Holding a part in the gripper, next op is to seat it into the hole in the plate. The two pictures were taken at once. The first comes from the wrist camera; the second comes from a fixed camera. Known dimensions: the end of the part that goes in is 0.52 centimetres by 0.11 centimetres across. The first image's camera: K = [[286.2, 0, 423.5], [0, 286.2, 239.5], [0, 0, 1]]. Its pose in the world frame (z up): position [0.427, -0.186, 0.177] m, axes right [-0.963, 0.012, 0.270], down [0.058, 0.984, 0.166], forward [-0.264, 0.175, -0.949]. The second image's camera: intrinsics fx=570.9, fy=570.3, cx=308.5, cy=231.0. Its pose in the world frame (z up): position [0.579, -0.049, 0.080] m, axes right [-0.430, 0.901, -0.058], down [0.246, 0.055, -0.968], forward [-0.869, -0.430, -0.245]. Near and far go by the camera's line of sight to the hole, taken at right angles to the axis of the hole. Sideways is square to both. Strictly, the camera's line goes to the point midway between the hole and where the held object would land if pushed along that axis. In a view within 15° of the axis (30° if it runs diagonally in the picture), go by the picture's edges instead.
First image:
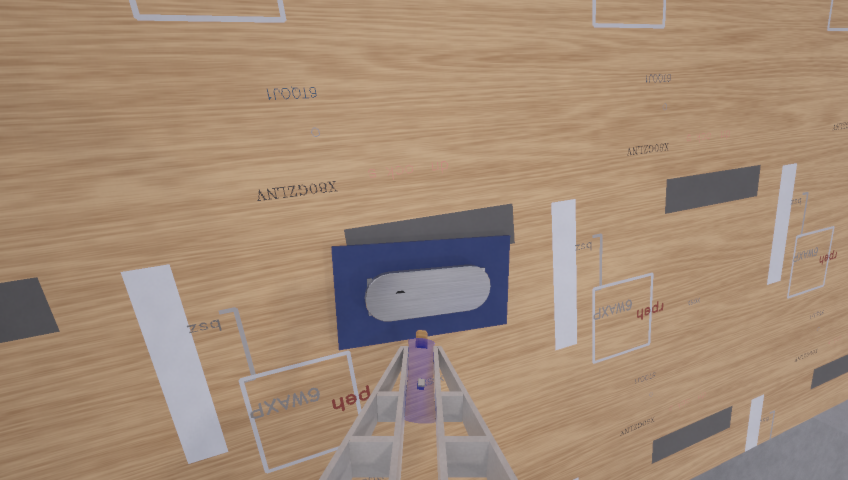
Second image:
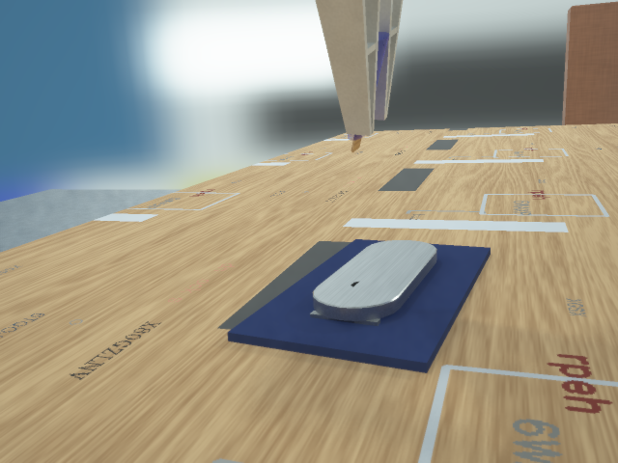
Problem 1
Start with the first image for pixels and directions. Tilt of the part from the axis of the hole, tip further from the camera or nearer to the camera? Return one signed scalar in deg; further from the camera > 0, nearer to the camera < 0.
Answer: -11.5
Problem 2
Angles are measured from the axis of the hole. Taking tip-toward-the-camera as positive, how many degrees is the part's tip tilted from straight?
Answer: 11.5 degrees
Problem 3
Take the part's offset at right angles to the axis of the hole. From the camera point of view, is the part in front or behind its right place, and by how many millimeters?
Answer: Behind, 1.9 mm
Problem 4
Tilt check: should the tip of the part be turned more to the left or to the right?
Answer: left
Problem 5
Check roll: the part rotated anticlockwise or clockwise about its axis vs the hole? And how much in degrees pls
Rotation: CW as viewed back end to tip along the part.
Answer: Can't tell exactly from this view: probably between 24.0° clockwise and 4.0° anticlockwise. I'd look again from closer, or from another side.
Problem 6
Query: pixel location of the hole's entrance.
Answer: (400, 292)
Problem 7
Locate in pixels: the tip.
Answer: (422, 330)
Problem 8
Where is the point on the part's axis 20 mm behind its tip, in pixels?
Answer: (420, 369)
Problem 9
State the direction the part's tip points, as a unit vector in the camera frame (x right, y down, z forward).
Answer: [0.02, -0.50, 0.87]
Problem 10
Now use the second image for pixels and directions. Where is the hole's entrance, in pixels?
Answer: (354, 283)
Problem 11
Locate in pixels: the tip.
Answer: (354, 150)
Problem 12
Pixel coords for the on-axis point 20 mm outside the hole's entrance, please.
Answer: (352, 230)
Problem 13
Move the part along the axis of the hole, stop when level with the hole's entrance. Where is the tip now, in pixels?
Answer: (359, 283)
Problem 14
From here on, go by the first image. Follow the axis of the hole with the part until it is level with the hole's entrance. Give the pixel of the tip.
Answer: (401, 294)
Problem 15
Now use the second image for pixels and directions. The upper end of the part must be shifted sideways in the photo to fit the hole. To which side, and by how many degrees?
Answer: Left, 12.4°
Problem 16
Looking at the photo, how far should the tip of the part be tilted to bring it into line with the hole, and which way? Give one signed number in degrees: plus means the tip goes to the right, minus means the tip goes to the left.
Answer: 12.4°
